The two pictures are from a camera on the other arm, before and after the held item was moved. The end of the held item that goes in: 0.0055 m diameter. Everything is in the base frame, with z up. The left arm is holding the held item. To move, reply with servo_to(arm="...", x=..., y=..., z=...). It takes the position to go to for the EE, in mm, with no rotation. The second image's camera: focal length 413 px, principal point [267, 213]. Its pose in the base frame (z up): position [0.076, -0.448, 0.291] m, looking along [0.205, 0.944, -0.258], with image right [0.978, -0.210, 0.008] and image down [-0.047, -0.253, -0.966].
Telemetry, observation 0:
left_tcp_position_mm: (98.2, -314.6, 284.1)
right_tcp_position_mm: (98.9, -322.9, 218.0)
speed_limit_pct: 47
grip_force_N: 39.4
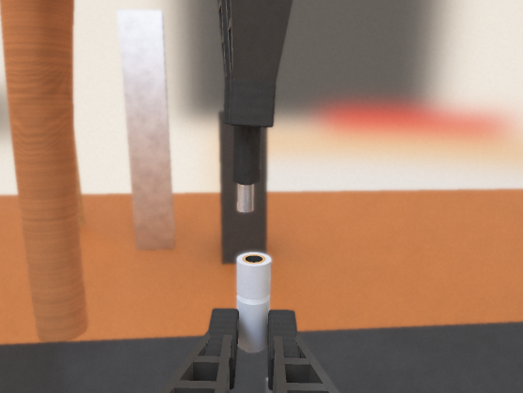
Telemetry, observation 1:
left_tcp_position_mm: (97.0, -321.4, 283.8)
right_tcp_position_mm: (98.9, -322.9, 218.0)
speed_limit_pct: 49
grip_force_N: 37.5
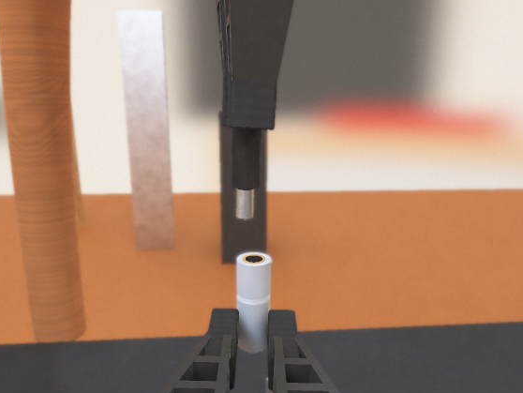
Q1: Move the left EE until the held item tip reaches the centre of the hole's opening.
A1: servo_to(arm="left", x=99.8, y=-322.8, z=270.1)
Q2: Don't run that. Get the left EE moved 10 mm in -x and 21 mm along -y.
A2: servo_to(arm="left", x=87.0, y=-342.4, z=283.8)
